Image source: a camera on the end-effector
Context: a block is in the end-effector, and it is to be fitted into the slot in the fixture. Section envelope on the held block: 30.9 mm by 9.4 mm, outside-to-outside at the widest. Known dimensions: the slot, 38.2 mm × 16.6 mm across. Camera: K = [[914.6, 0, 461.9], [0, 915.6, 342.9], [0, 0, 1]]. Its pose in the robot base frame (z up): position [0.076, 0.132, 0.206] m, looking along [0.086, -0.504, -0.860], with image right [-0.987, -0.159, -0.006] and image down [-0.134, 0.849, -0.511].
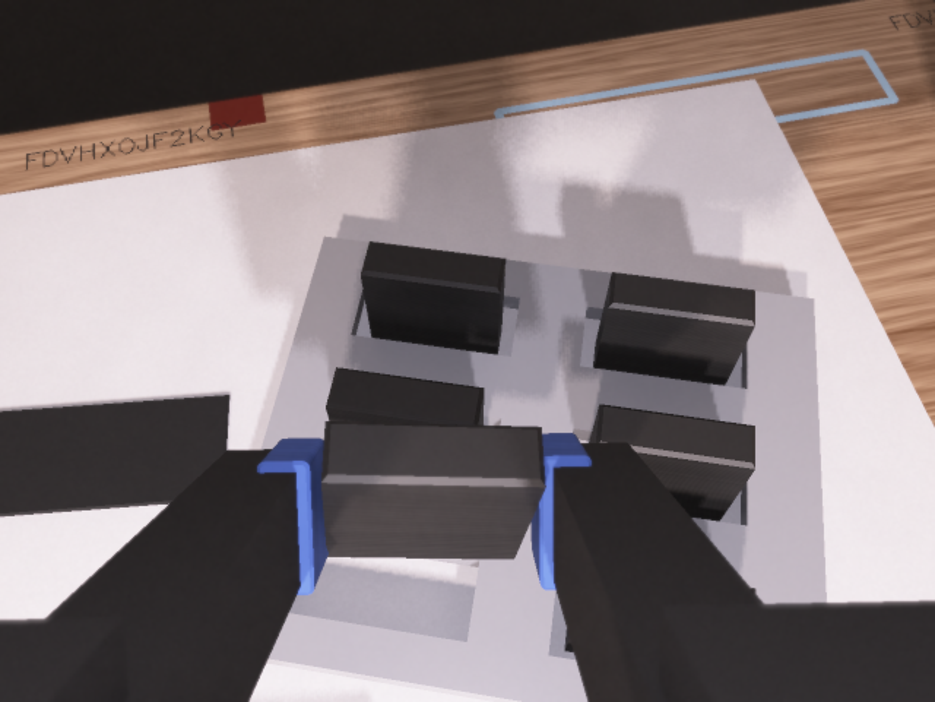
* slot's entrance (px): (380, 585)
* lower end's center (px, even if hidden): (421, 533)
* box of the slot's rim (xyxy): [278, 532, 479, 642]
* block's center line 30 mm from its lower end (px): (434, 457)
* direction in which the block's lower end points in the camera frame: [-0.10, 0.53, 0.84]
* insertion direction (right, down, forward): [0.01, 0.51, 0.86]
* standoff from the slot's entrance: 36 mm
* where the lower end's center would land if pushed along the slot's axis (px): (429, 592)
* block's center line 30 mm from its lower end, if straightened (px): (411, 461)
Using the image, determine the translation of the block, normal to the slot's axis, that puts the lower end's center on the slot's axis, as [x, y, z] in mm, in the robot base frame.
[10.0, 0.2, 0.0]
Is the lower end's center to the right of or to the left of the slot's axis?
right
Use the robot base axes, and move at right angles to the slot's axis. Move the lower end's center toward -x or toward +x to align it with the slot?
+x
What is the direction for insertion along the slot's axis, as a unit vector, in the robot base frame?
[0.00, 0.00, -1.00]
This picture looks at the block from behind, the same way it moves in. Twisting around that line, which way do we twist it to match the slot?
Clockwise.
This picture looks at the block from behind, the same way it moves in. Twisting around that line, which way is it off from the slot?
Counterclockwise.
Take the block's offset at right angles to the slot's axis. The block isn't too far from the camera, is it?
No, it isn't.
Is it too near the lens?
Yes
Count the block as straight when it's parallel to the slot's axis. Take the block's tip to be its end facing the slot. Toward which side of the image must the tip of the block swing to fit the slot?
Right
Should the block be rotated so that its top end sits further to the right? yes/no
no
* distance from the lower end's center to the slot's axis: 10 mm
